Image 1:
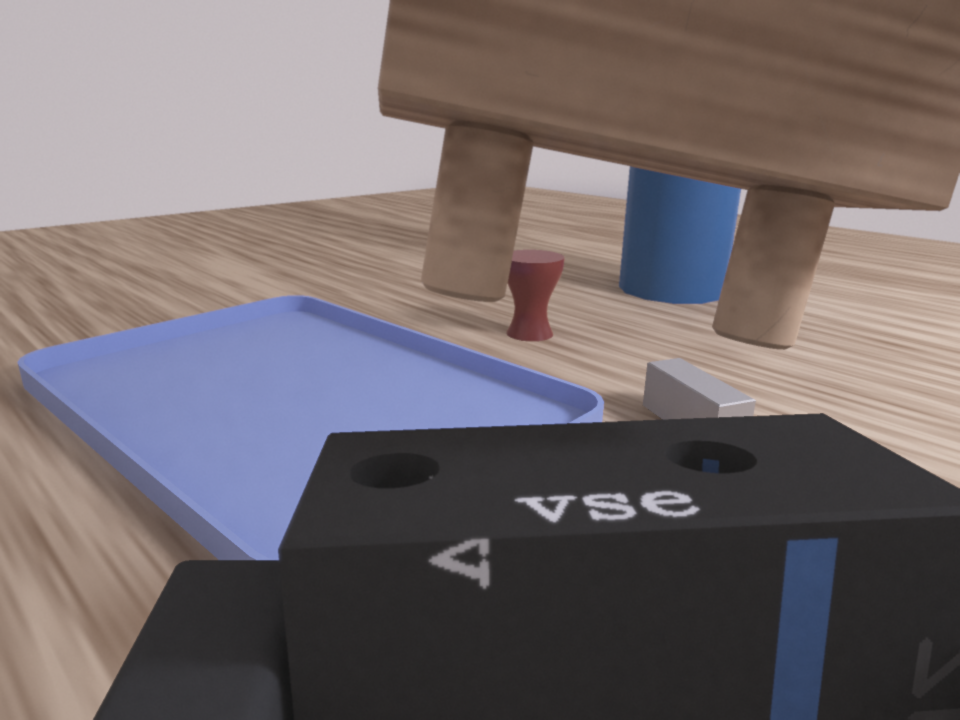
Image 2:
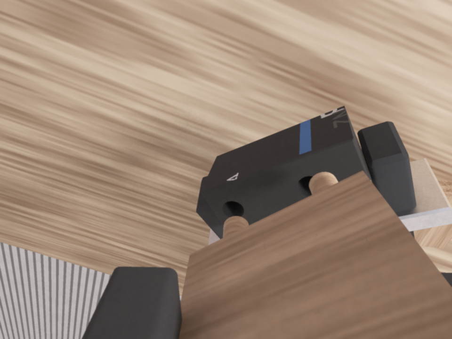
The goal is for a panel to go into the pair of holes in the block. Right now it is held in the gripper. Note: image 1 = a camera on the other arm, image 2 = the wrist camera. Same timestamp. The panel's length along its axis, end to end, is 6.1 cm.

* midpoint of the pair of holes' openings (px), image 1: x=554, y=462
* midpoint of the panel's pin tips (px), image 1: x=612, y=318
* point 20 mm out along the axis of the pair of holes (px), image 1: x=556, y=260
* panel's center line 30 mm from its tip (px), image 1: x=682, y=7
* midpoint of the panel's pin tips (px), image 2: x=277, y=205
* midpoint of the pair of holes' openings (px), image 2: x=269, y=198
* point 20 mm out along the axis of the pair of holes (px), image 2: x=263, y=235
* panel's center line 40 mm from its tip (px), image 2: x=297, y=307
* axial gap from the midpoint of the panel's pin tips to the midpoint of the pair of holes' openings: 13.4 mm
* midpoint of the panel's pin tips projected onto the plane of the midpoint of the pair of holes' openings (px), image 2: x=280, y=182
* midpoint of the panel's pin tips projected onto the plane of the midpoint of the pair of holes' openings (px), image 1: x=608, y=440

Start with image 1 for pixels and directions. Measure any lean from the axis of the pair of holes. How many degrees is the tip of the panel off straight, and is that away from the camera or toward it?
2.6°, toward the camera

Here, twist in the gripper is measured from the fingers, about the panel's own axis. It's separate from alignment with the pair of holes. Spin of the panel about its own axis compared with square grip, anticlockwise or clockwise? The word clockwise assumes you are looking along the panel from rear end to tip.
anticlockwise

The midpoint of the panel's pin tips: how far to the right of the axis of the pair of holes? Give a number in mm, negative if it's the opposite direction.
5.5

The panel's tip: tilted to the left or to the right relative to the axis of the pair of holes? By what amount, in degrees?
left, 11.0°

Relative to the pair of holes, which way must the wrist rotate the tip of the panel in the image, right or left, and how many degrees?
Right, 11.0 degrees

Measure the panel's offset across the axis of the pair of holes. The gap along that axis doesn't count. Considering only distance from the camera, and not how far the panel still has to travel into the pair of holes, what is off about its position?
It is too far from the camera

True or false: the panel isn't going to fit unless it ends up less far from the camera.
True

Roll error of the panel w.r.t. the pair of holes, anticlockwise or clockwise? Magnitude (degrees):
anticlockwise, 3.8°
